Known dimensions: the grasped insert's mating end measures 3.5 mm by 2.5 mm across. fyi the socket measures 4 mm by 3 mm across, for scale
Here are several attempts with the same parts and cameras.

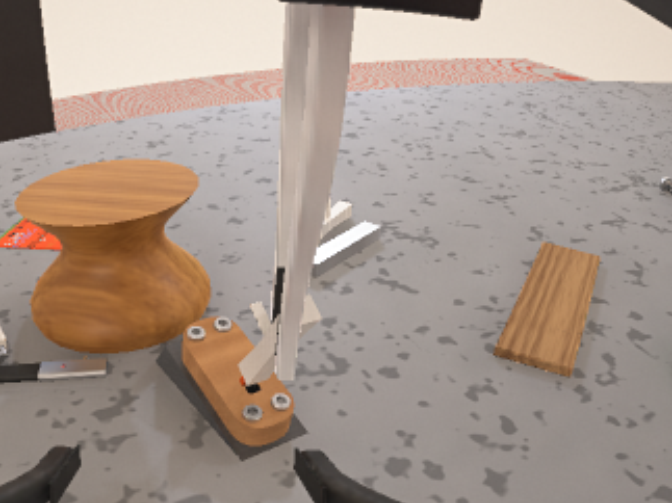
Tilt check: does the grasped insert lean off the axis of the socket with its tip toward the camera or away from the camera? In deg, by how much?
Away, 17 deg
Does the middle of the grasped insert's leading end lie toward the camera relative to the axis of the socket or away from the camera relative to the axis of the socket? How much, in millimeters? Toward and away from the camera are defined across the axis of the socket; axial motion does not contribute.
Away, 2 mm
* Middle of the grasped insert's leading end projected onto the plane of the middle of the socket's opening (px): (245, 382)
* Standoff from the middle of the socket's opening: 1 mm

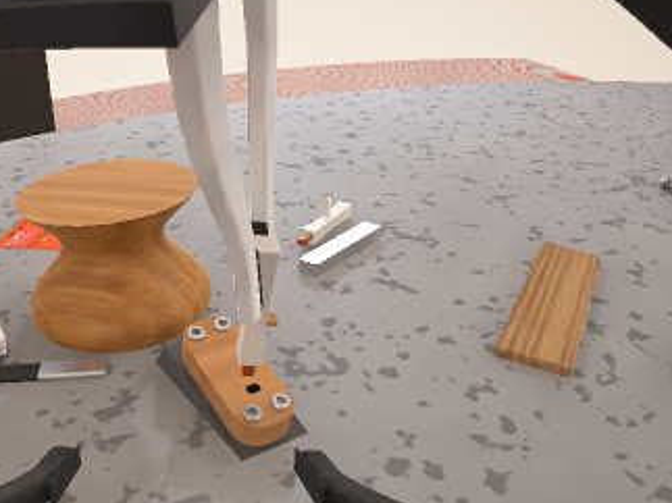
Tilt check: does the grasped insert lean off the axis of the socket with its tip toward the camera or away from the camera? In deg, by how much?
Away, 1 deg
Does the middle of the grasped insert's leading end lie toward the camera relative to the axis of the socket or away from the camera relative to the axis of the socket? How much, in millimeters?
Toward, 1 mm
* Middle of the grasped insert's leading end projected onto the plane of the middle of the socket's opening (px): (245, 389)
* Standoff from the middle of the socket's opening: 7 mm

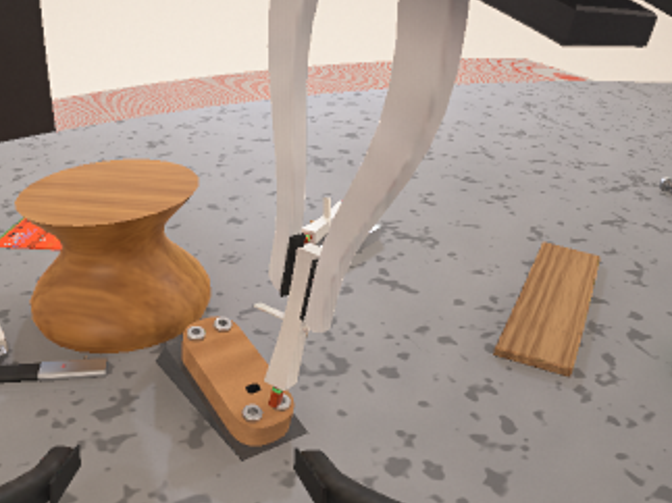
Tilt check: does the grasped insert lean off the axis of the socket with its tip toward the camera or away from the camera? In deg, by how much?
Toward, 20 deg
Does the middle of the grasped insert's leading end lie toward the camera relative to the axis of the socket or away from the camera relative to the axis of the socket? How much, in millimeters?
Toward, 7 mm
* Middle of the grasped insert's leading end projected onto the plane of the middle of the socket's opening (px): (273, 410)
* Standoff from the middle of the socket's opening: 3 mm

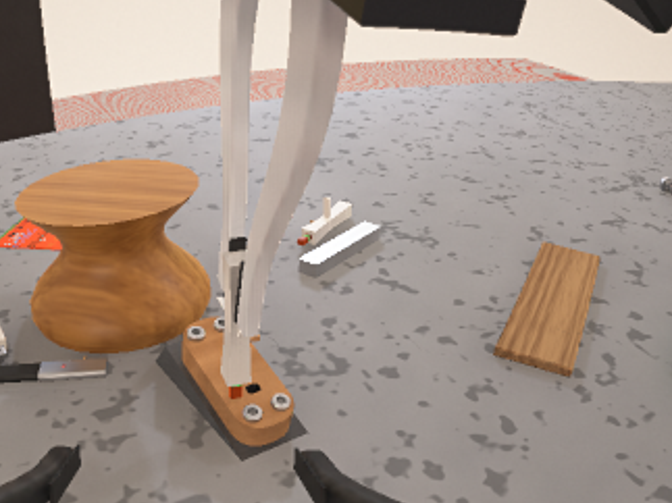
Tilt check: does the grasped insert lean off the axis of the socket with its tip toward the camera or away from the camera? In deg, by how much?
Toward, 6 deg
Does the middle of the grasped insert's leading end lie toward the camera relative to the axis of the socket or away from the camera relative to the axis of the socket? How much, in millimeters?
Toward, 4 mm
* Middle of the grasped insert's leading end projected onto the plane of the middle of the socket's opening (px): (235, 396)
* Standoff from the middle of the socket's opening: 0 mm

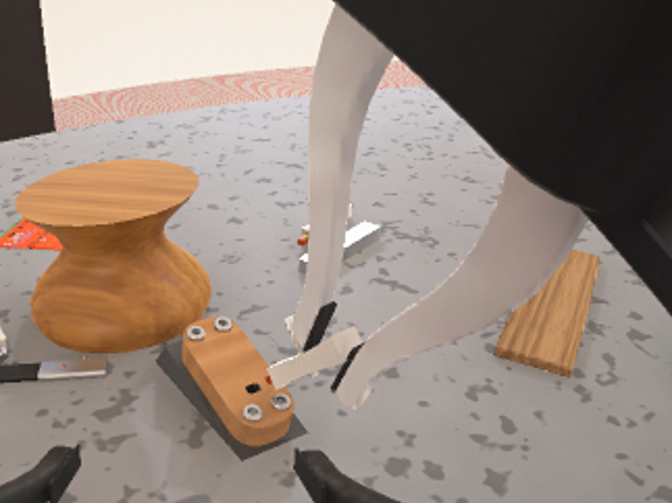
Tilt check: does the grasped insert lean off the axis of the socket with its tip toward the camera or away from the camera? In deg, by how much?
Away, 27 deg
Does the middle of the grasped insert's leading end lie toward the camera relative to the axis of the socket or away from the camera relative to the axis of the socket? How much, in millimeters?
Away, 2 mm
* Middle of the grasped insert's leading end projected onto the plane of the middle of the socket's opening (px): (269, 385)
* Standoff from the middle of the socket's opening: 3 mm

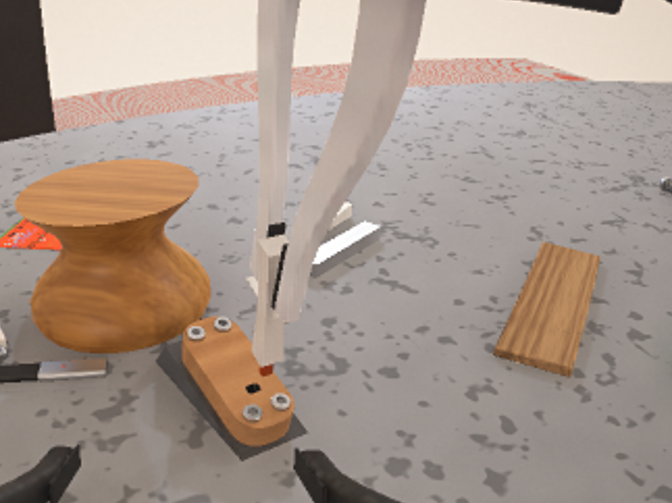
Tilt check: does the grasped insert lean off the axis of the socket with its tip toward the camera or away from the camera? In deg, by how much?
Away, 2 deg
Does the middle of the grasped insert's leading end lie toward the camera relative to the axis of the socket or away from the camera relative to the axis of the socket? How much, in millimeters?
Away, 1 mm
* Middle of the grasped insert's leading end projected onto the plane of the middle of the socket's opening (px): (263, 387)
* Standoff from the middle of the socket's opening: 7 mm

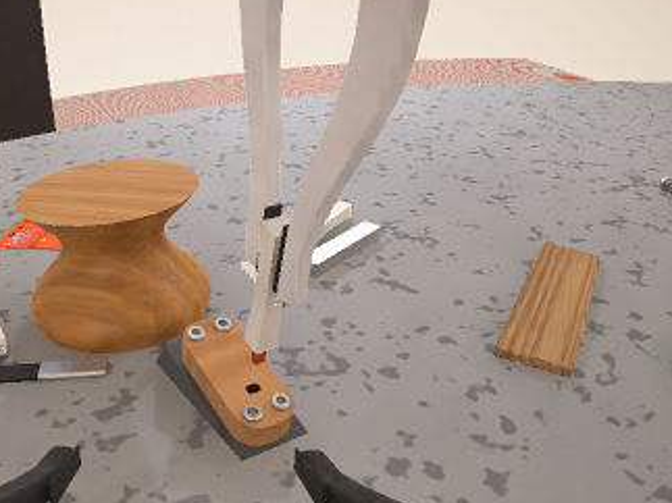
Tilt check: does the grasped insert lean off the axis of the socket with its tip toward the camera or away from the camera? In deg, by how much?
0 deg
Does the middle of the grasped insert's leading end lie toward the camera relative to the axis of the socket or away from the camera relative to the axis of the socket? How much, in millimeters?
0 mm
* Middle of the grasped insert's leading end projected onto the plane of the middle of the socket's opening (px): (253, 388)
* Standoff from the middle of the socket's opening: 12 mm

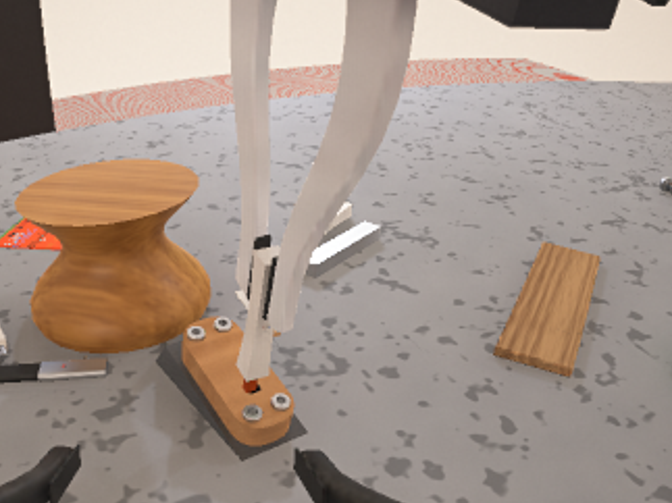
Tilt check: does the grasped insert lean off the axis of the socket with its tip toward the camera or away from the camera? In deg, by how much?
Toward, 4 deg
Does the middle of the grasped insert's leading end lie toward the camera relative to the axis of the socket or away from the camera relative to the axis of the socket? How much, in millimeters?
Toward, 3 mm
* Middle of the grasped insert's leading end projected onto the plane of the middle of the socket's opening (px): (248, 395)
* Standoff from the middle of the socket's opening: 3 mm
